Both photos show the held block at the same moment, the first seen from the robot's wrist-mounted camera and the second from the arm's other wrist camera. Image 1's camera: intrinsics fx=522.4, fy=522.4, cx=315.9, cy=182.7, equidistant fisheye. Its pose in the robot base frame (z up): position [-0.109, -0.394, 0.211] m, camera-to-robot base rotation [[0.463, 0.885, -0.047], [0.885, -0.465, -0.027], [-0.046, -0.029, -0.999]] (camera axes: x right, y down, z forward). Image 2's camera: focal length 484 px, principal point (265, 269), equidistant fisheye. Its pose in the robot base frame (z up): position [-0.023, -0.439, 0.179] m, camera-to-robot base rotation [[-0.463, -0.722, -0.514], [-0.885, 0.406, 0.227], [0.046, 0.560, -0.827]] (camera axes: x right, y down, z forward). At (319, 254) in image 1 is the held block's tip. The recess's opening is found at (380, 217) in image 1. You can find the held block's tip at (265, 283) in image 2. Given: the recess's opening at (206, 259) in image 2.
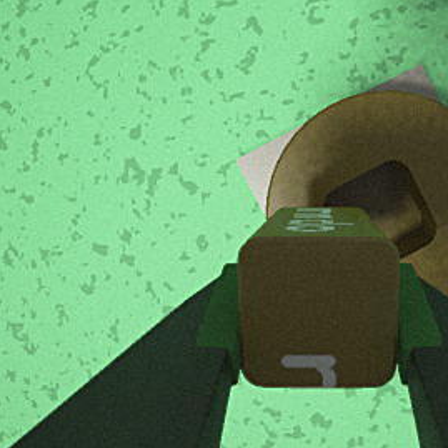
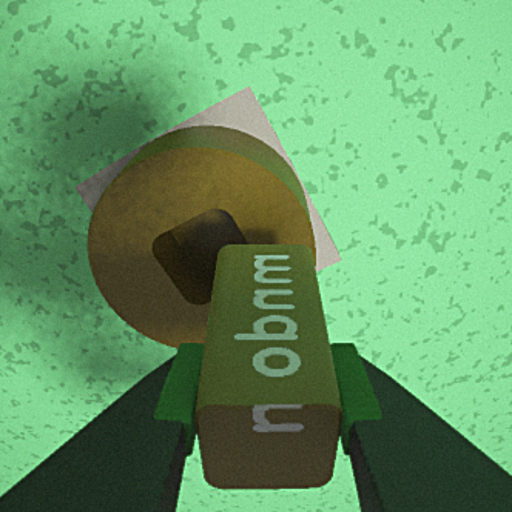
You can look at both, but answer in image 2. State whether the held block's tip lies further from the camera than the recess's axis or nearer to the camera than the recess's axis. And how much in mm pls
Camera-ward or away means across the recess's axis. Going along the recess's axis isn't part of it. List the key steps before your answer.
Tip at (265, 283), recess at (206, 259)
Gap along the axis ≈ 27.7 mm
Pushed straight in, it lands at (265, 241)
Its miss has a component of 24.2 px nearer to the camera
Scale that way ≈ 2.59 px/mm
Offset = 24.2 / 2.59 = 9.3 mm
Answer: 9.3 mm nearer
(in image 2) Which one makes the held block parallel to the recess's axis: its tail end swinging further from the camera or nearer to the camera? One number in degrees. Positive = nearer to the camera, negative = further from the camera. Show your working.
If it were straight, the held block would be seen about 31° from end-on
It's seen about 32° from end-on
Its tail end leans 32 - 31 = 1° further from the camera, so its tip points nearer to the camera
Answer: +1
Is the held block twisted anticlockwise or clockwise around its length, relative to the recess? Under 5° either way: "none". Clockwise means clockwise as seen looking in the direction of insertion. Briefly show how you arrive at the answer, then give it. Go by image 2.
Across its tip, its midline runs from (221, 284) to (308, 283)
Matched to the recess, that would run from (227, 300) to (304, 266)
So it's rolled about 28° clockwise
Answer: clockwise
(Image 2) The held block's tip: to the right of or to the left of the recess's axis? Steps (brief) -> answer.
Tip at (265, 283), recess at (206, 259)
Gap along the axis ≈ 27.7 mm
Pushed straight in, it lands at (265, 241)
Its miss has a component of 56.1 px to the right
Scale that way ≈ 2.91 px/mm
Offset = 56.1 / 2.91 = 19.3 mm
Answer: right
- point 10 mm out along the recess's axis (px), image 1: (384, 221)
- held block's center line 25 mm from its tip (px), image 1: (319, 272)
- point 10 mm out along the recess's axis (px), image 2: (203, 273)
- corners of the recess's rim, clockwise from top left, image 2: (145, 242), (223, 202), (268, 275), (192, 310)
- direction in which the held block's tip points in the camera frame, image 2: [-0.01, -0.51, 0.86]
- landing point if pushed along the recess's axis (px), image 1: (319, 238)
